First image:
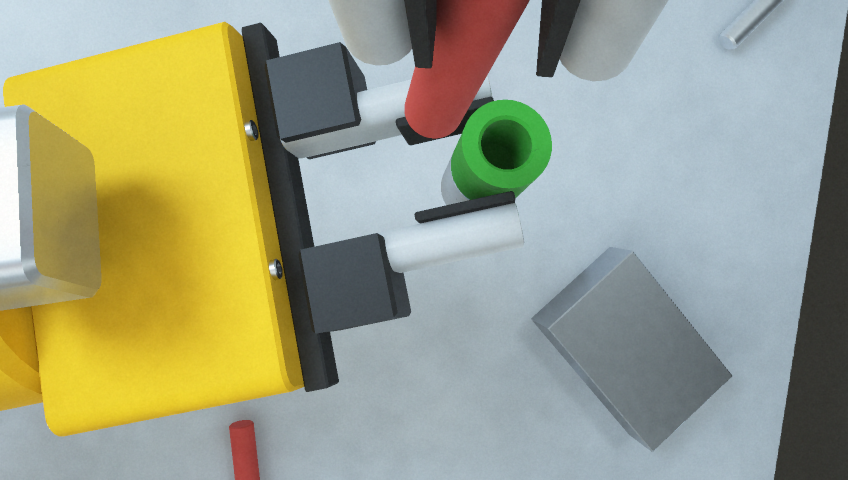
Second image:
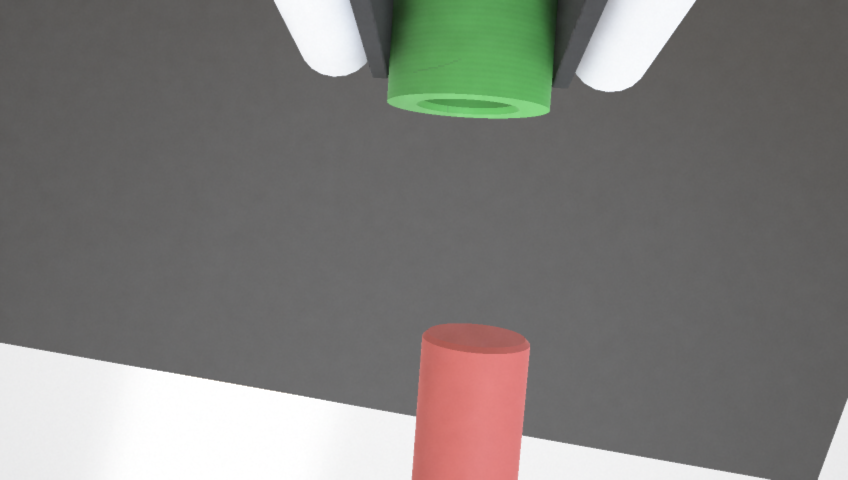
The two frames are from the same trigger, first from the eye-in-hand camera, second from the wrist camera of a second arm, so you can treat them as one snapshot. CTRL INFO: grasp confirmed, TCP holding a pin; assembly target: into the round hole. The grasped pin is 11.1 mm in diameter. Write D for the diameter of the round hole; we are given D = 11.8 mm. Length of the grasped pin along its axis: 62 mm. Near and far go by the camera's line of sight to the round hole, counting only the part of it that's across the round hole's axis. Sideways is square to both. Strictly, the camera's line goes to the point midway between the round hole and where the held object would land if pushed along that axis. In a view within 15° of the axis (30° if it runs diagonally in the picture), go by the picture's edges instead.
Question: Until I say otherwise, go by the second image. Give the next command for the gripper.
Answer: Swing the pin's rear end 2 degrees to the near side, pivoting on its tip. Move the pin 2.7 mm left and 19.1 mm to the far side. Then slide it straight in.
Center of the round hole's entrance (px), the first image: [507, 143]
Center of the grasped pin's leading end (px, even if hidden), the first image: [433, 110]
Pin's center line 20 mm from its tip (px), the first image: [450, 70]
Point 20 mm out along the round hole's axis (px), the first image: [527, 115]
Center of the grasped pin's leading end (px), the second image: [476, 334]
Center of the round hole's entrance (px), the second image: [467, 107]
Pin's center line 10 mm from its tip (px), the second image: [468, 428]
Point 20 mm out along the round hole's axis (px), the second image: [457, 261]
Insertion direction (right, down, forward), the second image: [0.06, -1.00, -0.06]
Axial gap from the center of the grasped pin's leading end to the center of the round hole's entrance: 25.7 mm
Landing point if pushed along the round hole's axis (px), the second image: [493, 81]
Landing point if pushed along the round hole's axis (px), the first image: [423, 147]
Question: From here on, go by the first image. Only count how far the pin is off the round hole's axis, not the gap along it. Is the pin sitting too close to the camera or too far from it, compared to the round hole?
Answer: Too close
